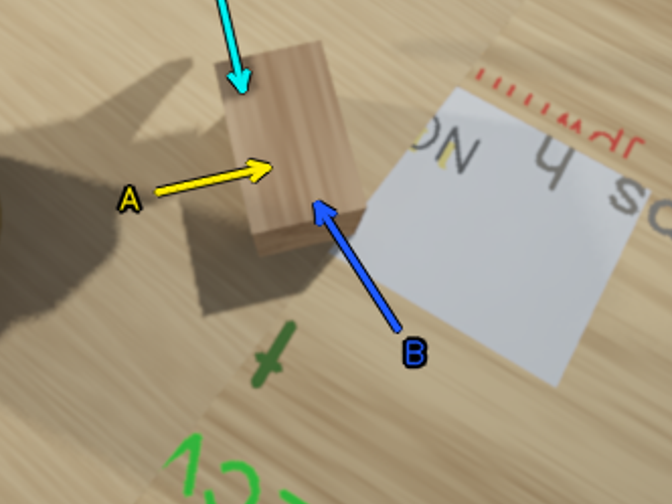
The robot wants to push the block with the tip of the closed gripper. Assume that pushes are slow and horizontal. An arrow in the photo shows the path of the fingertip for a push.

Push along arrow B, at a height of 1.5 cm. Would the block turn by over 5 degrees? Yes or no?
No
